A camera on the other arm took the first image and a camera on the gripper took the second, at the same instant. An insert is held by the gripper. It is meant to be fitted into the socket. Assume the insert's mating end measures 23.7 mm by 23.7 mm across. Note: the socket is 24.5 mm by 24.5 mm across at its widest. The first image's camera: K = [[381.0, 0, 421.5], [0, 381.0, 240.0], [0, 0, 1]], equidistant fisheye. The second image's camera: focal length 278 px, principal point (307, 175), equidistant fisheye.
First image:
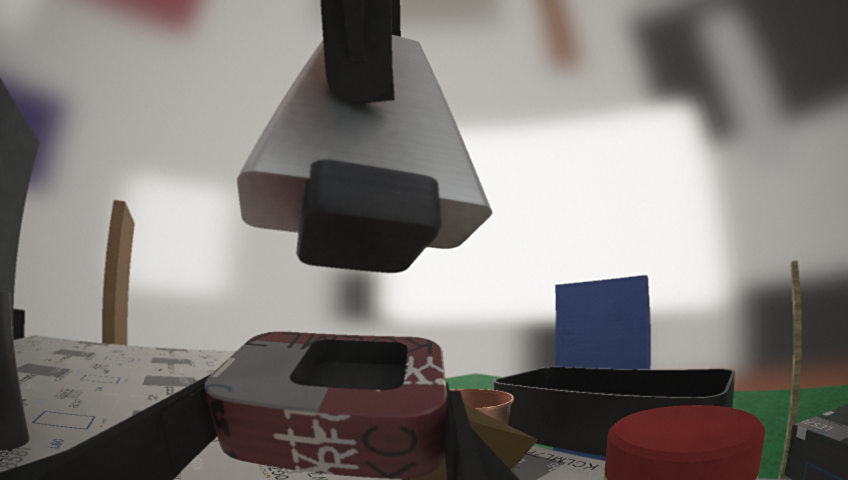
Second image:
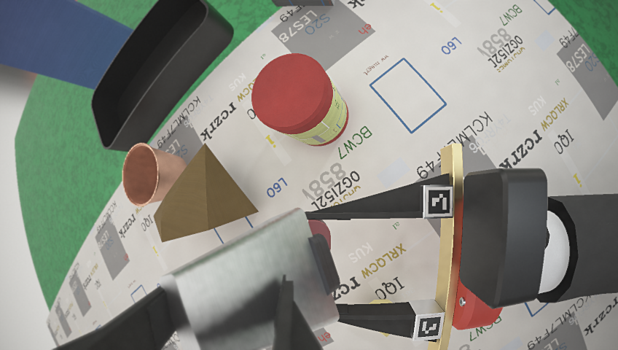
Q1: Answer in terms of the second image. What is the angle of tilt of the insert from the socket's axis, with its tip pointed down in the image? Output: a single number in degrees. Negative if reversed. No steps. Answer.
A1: -3
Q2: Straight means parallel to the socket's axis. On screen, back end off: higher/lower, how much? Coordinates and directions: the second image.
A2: Lower, 3°
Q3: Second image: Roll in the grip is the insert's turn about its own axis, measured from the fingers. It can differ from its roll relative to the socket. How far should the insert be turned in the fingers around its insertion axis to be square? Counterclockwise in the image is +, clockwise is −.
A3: -22°
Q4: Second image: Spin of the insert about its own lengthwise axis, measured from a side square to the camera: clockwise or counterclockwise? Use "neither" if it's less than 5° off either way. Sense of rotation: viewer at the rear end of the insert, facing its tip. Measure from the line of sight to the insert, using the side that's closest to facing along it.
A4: Clockwise
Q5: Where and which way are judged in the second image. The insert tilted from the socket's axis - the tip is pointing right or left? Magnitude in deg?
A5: Right, 34°
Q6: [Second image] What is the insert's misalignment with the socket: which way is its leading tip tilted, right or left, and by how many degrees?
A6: Right, 34 degrees
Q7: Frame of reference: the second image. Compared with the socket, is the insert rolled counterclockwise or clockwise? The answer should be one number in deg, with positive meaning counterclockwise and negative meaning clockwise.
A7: 21
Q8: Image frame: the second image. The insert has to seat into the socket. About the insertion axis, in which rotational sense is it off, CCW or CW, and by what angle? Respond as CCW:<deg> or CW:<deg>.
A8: CCW:21
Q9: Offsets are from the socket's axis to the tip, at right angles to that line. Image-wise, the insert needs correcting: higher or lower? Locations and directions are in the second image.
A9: Lower
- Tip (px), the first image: (362, 247)
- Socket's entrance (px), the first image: (352, 361)
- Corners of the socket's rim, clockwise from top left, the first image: (315, 338), (408, 342), (403, 390), (284, 383)
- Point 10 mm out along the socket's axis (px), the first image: (350, 321)
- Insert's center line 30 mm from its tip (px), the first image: (367, 125)
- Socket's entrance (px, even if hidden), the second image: (289, 260)
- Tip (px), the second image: (310, 265)
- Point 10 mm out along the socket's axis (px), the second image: (288, 265)
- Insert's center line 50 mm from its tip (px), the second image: (212, 309)
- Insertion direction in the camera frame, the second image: [-0.01, 0.05, 1.00]
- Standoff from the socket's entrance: 28 mm
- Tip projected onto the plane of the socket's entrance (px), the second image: (309, 250)
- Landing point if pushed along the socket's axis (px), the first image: (367, 384)
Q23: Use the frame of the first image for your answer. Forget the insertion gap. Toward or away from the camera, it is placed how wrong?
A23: Too much toward the camera
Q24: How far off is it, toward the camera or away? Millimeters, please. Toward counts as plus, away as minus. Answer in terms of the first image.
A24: +11 mm
